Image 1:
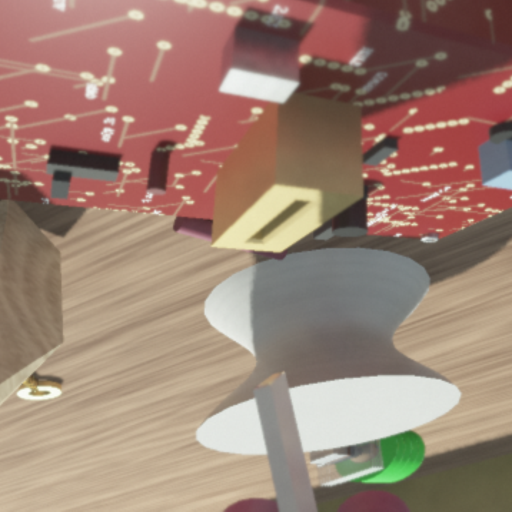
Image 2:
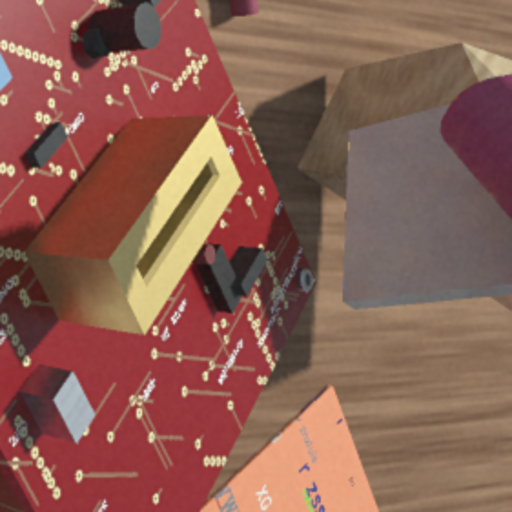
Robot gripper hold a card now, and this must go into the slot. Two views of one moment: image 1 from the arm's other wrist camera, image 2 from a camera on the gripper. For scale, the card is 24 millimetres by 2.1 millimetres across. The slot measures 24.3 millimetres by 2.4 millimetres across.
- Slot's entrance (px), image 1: x=278, y=224
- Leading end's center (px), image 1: x=270, y=378
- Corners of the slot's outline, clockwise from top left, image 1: x=247, y=242, x=298, y=200, x=315, y=202, x=262, y=243
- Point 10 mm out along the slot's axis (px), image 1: x=276, y=290
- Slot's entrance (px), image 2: x=180, y=218
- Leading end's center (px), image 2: x=350, y=216
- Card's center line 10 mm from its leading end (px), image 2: x=431, y=200
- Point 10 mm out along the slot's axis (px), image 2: x=250, y=221
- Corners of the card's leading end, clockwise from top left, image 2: x=347, y=131, x=358, y=139, x=353, y=309, x=340, y=301
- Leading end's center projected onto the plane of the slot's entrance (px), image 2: x=185, y=208
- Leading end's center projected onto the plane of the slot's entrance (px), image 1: x=276, y=227
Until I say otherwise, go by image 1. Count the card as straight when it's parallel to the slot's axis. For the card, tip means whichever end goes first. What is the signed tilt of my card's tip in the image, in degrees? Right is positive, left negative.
-15°
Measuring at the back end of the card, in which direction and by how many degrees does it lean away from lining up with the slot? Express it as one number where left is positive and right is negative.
-15°
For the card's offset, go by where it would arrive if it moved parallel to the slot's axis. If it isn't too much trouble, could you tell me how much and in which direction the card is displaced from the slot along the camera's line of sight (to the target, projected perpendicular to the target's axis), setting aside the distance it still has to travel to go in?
2 mm away from the camera
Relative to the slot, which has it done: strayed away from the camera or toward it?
away
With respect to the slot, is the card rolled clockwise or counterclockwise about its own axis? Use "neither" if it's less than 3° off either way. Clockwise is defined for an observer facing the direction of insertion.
Counterclockwise
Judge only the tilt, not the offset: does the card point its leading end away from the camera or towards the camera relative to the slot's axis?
Towards
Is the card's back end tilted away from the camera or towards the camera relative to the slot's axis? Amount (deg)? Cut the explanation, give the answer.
Away, 5°
